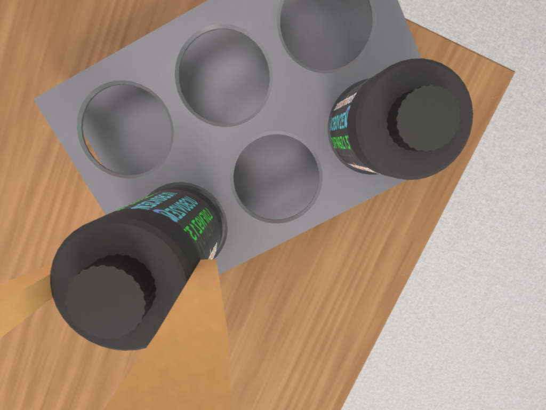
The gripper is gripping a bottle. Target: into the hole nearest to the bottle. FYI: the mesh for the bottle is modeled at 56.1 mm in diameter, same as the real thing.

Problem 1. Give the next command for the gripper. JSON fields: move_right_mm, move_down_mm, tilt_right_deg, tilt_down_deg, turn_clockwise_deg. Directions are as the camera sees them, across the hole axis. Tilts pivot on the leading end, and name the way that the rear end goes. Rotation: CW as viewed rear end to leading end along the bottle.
{"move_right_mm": 0.3, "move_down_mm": -0.2, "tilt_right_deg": 0, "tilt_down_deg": 0, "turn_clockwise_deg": 0}

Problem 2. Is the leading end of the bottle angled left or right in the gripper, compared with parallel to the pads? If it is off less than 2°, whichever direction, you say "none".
none

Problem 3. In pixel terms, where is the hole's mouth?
(182, 227)

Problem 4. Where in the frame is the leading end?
(181, 228)

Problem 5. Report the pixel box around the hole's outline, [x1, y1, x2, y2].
[139, 185, 224, 267]

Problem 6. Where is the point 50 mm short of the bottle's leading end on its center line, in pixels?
(157, 251)

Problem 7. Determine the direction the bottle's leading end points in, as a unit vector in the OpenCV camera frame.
[-0.02, -0.18, 0.98]

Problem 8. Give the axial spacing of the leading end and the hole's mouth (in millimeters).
1.3 mm

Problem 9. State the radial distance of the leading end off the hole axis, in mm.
0.4 mm
